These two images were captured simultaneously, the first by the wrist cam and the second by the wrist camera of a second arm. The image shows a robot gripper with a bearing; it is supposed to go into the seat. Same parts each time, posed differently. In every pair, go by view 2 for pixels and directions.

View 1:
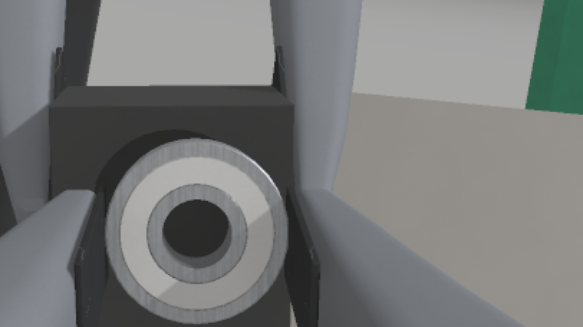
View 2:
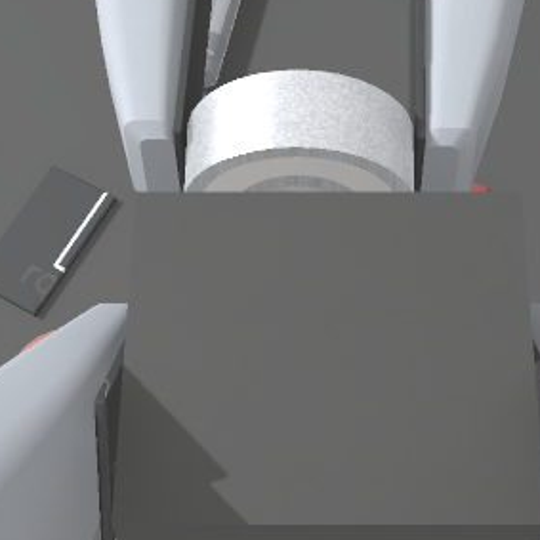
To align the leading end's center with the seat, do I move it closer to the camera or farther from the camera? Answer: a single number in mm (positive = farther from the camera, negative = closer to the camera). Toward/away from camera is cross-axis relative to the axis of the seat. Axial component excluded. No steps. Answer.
0
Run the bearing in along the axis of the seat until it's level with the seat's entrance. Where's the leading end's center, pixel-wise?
(298, 279)
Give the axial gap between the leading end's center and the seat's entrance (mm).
11 mm

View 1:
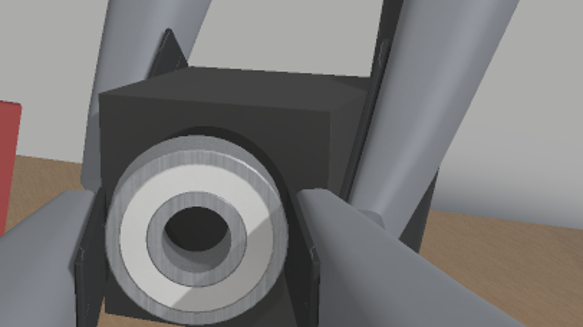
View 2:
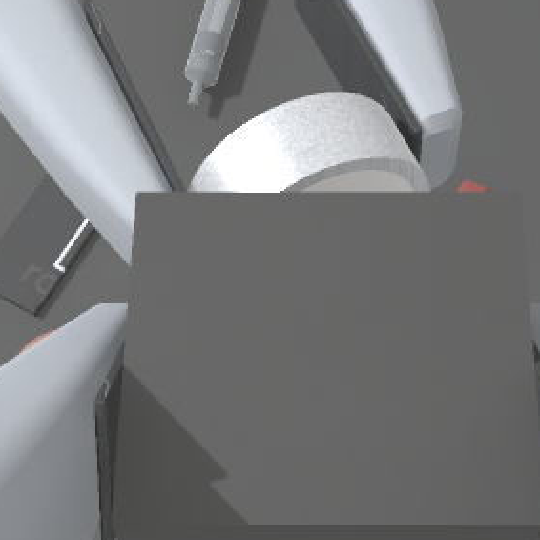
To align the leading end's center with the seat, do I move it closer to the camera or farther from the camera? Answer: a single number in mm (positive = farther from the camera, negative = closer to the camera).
0
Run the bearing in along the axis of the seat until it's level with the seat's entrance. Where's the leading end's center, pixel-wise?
(325, 279)
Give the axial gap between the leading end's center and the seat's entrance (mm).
6 mm

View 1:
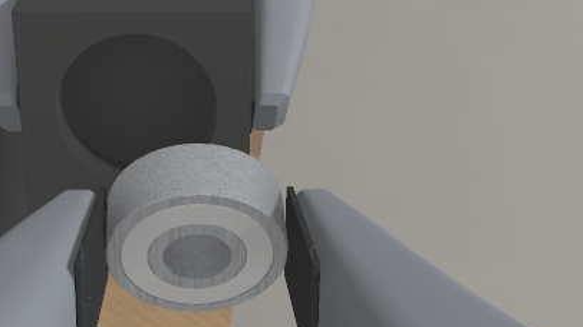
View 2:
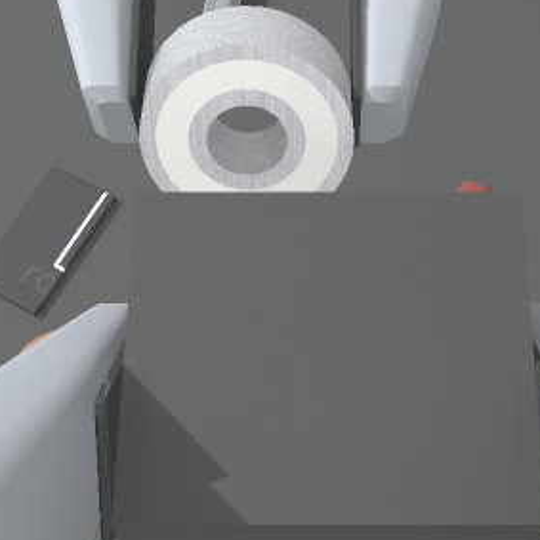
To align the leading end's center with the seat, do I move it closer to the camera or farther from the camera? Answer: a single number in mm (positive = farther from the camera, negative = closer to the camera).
-8
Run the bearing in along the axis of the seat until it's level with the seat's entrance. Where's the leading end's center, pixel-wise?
(241, 307)
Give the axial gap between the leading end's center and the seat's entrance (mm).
27 mm
